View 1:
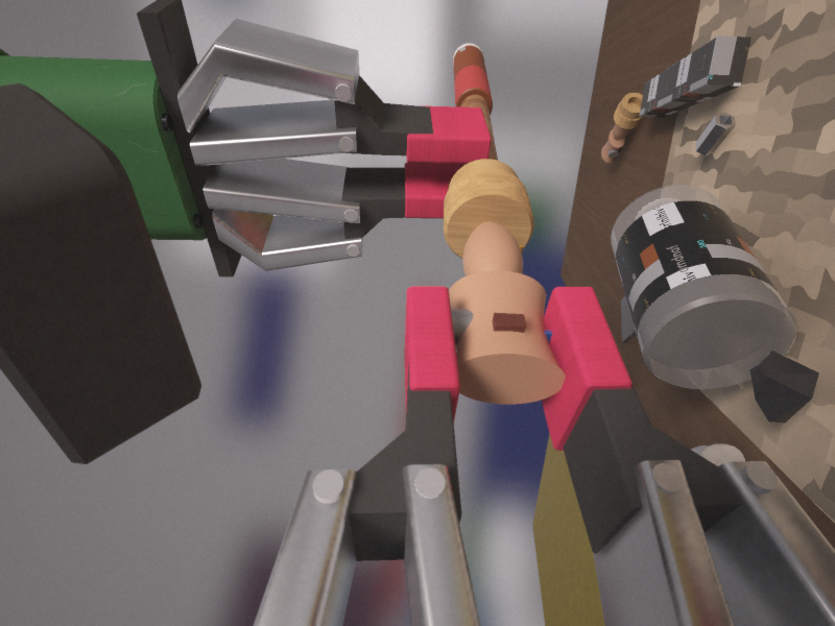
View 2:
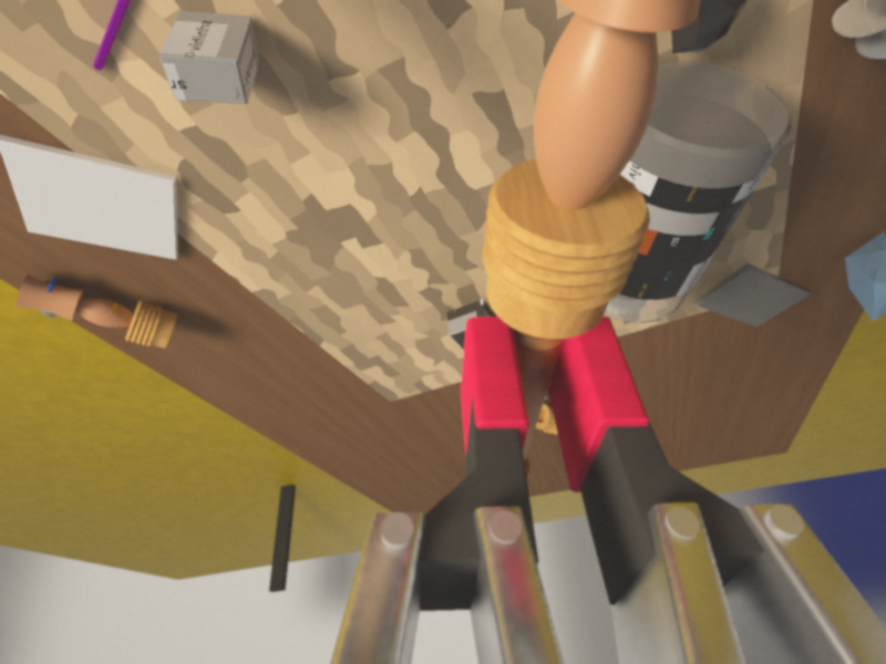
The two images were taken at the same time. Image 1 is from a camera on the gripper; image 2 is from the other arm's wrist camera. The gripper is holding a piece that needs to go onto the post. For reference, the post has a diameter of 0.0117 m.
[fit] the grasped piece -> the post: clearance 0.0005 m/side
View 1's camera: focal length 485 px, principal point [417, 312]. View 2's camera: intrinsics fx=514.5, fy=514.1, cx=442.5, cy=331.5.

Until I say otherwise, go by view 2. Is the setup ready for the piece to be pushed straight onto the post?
Yes. It's lined up and straight, so guide it straight on.
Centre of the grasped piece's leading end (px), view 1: [483, 192]
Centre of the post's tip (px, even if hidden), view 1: [483, 179]
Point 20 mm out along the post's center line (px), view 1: [487, 211]
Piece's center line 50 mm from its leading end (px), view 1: [496, 296]
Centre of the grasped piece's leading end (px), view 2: [545, 294]
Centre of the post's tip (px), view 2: [538, 323]
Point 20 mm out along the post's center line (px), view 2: [557, 248]
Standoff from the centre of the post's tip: 8.8 mm
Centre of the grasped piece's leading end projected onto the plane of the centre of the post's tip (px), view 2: [537, 324]
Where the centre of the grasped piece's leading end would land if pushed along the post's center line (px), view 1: [482, 178]
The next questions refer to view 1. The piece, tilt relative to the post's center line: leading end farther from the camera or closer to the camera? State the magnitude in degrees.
0 degrees
